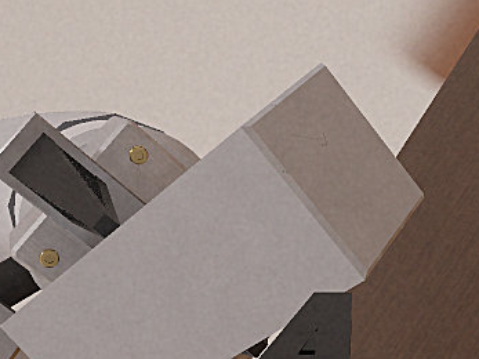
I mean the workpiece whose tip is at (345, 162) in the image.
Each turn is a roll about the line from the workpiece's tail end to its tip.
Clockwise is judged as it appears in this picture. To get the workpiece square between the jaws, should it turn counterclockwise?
Yes
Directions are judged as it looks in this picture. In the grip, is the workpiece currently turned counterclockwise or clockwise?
Clockwise
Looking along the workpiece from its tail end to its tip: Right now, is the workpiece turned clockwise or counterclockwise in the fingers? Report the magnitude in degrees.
15° counterclockwise
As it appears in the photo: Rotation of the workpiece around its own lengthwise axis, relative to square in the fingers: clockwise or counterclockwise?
Clockwise
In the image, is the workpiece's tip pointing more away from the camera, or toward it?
Toward
